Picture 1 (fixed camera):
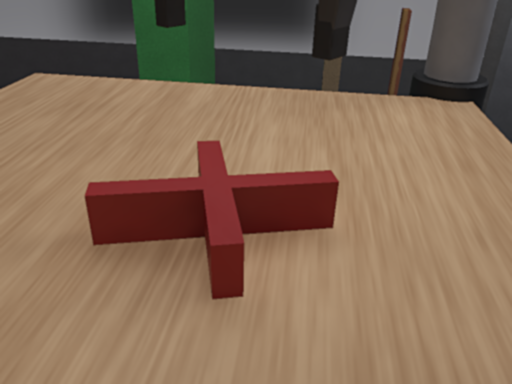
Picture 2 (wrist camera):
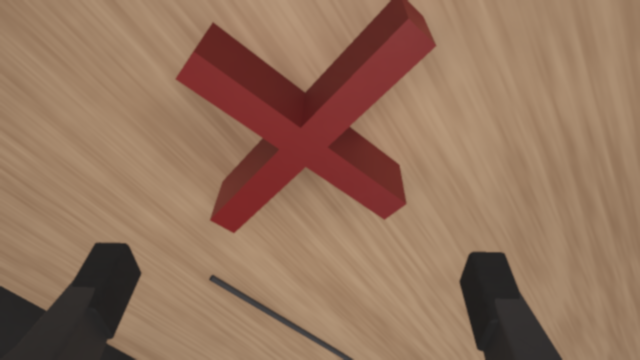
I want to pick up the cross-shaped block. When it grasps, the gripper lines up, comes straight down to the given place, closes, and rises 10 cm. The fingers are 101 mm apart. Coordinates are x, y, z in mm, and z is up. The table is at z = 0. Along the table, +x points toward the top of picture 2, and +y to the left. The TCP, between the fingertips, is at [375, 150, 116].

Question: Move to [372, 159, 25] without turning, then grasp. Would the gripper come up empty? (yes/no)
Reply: no

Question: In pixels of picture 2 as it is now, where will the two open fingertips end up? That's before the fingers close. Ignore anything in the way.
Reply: [190, 113] and [399, 116]

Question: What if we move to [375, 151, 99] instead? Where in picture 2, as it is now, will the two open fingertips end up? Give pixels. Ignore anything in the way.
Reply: [153, 218] and [449, 225]

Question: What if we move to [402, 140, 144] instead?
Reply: [102, 284] and [571, 297]

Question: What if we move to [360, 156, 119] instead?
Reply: [128, 294] and [436, 303]

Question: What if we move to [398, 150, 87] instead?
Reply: [149, 144] and [458, 150]

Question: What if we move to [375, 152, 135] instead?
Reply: [104, 313] and [473, 324]

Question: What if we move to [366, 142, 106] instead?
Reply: [177, 253] and [473, 260]
